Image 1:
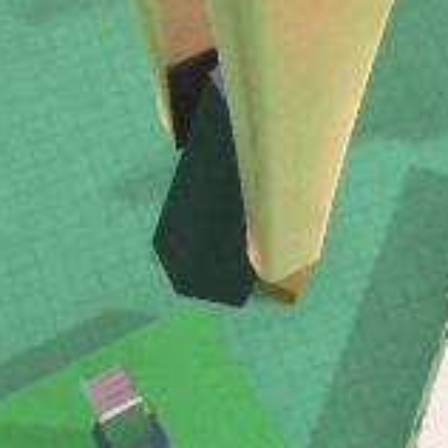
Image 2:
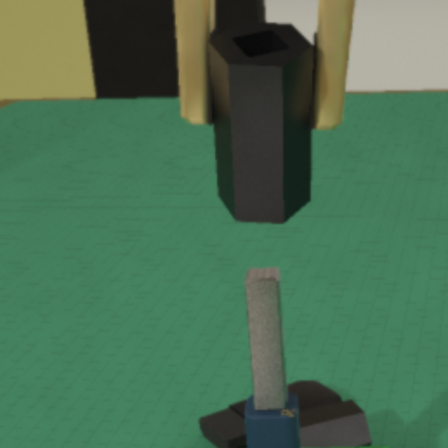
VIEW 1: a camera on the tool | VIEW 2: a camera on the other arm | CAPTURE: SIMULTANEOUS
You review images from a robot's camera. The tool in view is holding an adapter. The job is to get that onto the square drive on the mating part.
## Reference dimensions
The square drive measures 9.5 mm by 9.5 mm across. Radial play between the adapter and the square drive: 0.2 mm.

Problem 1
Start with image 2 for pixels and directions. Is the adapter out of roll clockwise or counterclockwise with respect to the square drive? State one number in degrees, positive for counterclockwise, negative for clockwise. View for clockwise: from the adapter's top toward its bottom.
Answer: +26.1
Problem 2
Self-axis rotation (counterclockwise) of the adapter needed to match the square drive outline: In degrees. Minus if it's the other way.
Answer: -26.1
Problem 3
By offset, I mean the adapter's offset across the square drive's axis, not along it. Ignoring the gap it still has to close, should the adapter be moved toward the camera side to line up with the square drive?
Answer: No
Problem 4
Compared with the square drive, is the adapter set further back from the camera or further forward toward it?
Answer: Further forward
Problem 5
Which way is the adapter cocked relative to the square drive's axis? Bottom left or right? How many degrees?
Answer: left, 1.9°
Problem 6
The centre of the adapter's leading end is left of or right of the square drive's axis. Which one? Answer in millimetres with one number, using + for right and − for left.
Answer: +2
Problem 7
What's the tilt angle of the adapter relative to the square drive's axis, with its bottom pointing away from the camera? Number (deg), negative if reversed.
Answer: +19.9
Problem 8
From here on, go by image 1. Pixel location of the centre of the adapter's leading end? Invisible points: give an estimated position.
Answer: (213, 256)
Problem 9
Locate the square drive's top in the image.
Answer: (110, 389)
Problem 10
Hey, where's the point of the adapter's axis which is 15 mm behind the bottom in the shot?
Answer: (236, 203)
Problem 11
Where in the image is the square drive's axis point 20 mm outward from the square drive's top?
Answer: (97, 358)
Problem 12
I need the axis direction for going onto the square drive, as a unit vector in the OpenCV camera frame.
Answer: [-0.01, 0.45, 0.89]
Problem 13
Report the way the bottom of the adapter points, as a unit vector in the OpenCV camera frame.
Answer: [-0.27, 0.62, 0.74]
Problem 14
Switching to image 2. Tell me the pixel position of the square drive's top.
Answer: (262, 272)
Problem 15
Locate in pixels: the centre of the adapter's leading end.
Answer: (264, 199)
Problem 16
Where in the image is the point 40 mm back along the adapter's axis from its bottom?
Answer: (260, 47)
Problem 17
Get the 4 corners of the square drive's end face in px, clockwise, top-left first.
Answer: (248, 268), (276, 267), (275, 277), (246, 278)
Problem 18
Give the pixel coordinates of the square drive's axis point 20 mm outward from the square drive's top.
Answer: (257, 204)
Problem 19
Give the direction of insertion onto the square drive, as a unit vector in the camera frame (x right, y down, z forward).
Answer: [0.06, 0.92, 0.39]
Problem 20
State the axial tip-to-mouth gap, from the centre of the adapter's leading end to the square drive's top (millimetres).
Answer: 29 mm
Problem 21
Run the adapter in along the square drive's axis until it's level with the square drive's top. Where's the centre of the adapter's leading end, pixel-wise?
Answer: (271, 307)
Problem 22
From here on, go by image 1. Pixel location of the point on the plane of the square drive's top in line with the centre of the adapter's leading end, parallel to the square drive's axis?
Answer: (215, 312)
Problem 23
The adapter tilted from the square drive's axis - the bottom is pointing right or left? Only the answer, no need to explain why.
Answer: left
